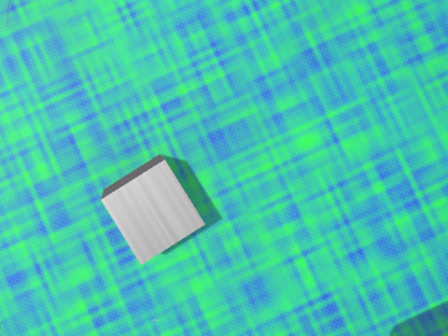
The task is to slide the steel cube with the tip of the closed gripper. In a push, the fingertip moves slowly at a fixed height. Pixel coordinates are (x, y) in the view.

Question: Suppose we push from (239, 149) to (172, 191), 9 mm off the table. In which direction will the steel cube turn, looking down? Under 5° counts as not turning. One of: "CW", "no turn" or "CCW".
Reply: no turn
